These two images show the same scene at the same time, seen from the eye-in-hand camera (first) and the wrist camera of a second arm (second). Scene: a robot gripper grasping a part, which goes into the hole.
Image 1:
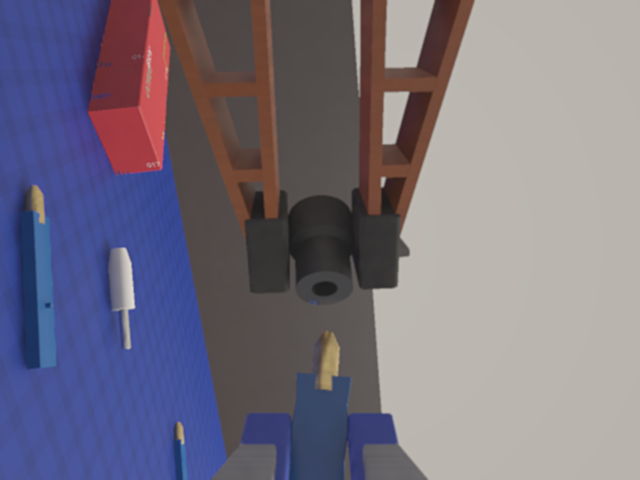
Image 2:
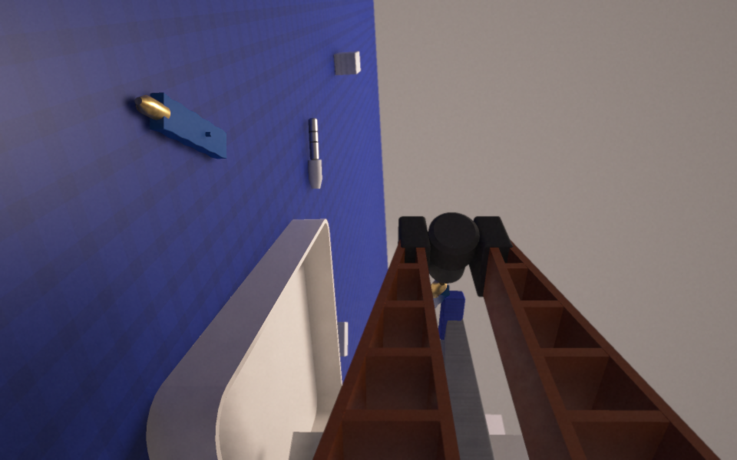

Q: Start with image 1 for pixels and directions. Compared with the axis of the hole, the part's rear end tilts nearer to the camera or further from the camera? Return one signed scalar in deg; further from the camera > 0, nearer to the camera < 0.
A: 10
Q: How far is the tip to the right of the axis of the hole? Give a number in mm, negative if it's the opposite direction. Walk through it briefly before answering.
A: Tip at [327, 332], hole at [324, 288]
Gap along the axis ≈ 11.8 mm
Pushed straight in, it lands at [324, 288]
Its miss has a component of 0.2 px to the right
Scale that way ≈ 4.34 px/mm
Offset = 0.2 / 4.34 = 0.0 mm
Answer: 0.0
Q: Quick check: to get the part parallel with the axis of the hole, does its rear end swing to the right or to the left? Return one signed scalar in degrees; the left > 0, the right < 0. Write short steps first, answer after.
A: Tip at [327, 332]
20 mm back along its center line: [319, 428]
If it were straight, that would be at [333, 423]
The difference has a component of 14.5 px to the left
At about 5.13 px/mm, that's 14.5 / 5.13 = 2.8 mm
Its rear end leans asin(2.8 / 20) = 8° that way, so its tip points to the right
Answer: -8
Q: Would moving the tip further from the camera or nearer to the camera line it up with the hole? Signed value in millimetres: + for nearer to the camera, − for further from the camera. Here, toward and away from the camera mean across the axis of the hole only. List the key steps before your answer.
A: Image 1: tip at [327, 332], hole at [324, 288]
Image 2: tip at [442, 282], hole at [445, 266]
Let g be the gap along the axis, d the offset away from image 1's camera, and s the offset to the right in image 1
s ≈ 0.0 mm
In image 1 it looks 9.5 mm out along the axis: 0.82 g + 0.58 d = 9.5
In image 2 it looks 6.1 mm out along the axis: 0.49 g - 0.84 d - 0.21 s = 6.1
Solving: g = 11.8 mm, d = -0.4 mm
Answer: -0.4
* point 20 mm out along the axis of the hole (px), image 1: [329, 368]
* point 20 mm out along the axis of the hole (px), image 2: [439, 291]
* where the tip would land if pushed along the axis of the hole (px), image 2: [445, 267]
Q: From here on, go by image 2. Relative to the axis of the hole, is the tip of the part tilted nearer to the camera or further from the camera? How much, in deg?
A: nearer, 8 degrees
